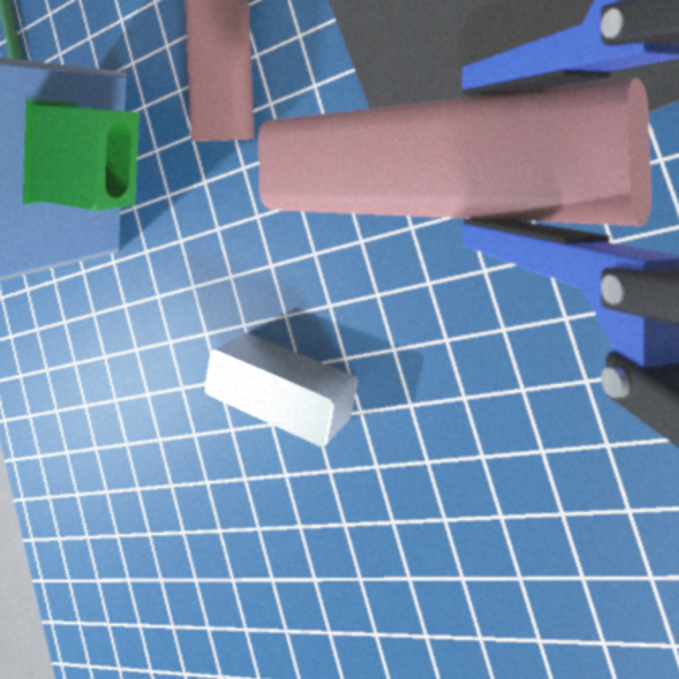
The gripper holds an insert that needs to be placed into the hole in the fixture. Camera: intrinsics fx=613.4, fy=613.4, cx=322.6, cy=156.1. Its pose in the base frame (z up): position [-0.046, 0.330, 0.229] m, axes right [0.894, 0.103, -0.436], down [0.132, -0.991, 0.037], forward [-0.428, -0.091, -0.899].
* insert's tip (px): (273, 164)
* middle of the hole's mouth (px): (118, 160)
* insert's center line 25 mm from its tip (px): (327, 162)
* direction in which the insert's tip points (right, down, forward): [-0.71, 0.03, 0.70]
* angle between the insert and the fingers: 28 deg
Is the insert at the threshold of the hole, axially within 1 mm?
no
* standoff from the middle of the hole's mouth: 74.5 mm
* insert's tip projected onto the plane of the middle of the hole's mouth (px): (108, 145)
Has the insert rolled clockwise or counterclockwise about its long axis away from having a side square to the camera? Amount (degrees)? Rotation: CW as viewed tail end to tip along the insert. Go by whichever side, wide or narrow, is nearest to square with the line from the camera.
1 deg clockwise
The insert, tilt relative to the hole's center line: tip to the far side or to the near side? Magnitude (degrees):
19 deg to the far side
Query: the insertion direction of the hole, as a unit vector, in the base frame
[-1.00, -0.04, 0.00]
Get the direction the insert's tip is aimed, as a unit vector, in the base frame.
[-0.93, -0.17, -0.32]
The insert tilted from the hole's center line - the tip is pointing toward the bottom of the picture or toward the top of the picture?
down
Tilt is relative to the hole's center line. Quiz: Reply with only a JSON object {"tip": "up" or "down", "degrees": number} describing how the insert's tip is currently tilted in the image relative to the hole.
{"tip": "down", "degrees": 5}
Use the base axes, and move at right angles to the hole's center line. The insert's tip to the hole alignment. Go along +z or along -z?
-z
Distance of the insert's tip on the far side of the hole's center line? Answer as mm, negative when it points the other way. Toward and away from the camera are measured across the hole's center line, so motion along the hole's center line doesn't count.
-6.4
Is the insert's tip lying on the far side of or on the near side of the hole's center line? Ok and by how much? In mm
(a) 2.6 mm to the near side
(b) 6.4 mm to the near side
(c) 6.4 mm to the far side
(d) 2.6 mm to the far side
b
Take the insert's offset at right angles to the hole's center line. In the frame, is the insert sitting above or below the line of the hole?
Above
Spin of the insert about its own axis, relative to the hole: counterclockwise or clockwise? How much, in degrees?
1 deg clockwise
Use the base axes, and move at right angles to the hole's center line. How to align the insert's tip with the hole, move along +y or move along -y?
-y
